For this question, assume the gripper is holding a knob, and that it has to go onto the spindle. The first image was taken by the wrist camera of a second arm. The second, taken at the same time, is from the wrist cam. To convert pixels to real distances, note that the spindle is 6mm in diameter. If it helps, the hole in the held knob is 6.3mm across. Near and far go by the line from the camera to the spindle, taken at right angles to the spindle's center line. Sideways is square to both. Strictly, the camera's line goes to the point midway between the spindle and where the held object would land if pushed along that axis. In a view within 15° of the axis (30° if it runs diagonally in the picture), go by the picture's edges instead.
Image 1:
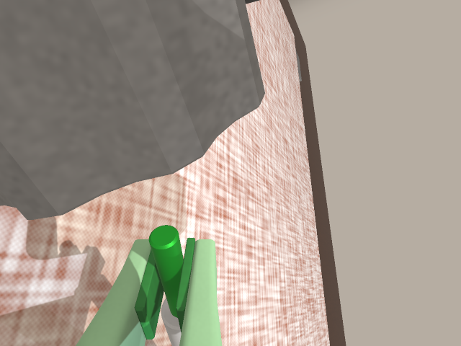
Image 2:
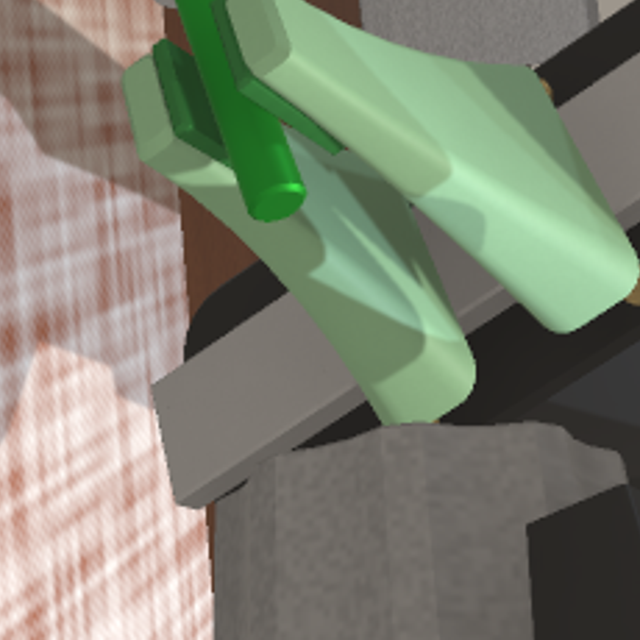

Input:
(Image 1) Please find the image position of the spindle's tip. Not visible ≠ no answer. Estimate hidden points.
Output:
(163, 235)
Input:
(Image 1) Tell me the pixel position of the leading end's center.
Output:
(131, 122)
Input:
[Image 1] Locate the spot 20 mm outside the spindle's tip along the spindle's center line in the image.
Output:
(143, 155)
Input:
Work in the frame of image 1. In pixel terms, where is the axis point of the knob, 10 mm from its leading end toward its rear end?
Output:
(89, 39)
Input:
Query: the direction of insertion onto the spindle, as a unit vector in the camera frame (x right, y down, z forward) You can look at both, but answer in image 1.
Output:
[0.01, 0.77, 0.63]
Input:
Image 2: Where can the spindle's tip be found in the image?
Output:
(279, 206)
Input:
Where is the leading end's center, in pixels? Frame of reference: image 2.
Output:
(421, 490)
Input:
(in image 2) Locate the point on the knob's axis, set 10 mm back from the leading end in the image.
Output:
(432, 623)
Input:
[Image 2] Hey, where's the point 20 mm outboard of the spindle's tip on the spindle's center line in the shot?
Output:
(348, 396)
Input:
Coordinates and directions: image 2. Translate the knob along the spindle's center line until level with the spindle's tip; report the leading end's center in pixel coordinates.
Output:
(314, 212)
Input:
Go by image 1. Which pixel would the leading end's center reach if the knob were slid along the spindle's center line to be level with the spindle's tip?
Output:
(165, 254)
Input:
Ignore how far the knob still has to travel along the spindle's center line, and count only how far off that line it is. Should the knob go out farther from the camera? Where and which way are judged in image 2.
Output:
No
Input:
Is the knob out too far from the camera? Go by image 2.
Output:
Yes
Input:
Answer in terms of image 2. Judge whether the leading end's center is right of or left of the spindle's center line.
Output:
Right
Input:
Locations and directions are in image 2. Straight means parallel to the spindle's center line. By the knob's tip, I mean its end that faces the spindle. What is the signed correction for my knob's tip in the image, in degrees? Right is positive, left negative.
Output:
-17°
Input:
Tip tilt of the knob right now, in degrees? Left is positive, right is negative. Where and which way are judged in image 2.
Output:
-17°
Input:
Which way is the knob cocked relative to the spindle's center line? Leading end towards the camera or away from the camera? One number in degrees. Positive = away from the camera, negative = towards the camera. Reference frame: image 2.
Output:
0
